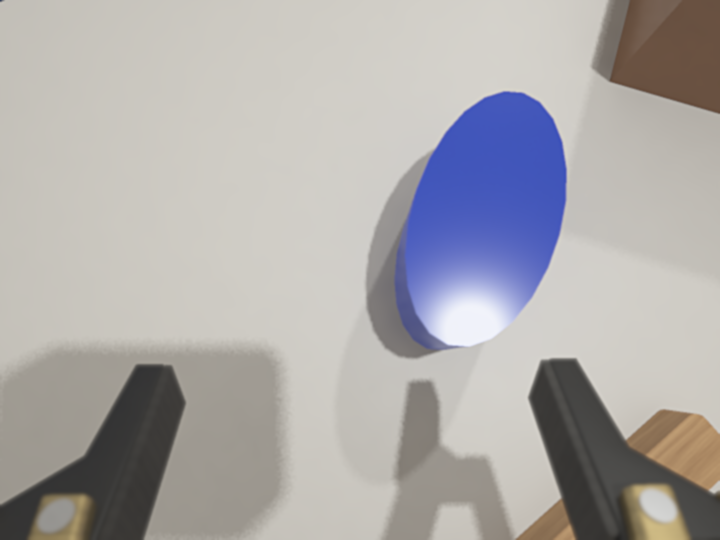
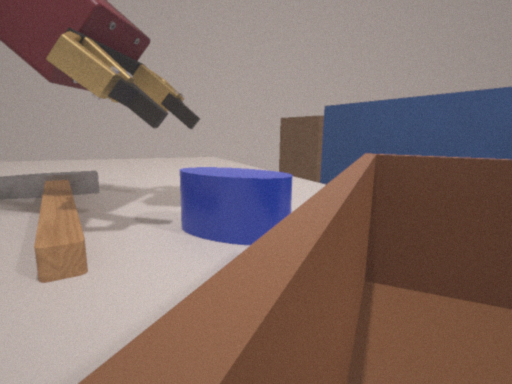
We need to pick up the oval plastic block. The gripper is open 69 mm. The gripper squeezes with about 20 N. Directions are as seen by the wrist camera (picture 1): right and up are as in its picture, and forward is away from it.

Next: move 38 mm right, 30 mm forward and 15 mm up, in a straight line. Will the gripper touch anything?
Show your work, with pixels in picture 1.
Path of the gripper's tip: (357, 380) to (505, 297)
Height above the table: 69 mm to 42 mm
Nothing is in the way.
Answer: No
